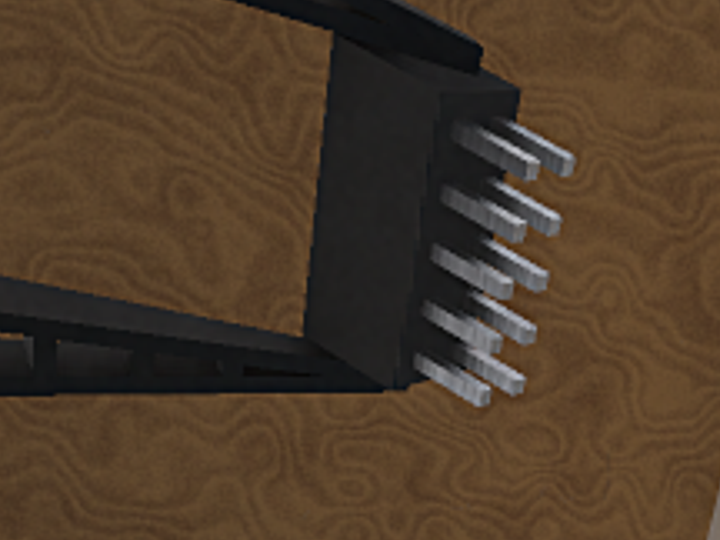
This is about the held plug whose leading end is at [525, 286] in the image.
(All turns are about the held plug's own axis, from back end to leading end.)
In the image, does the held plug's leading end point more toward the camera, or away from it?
toward
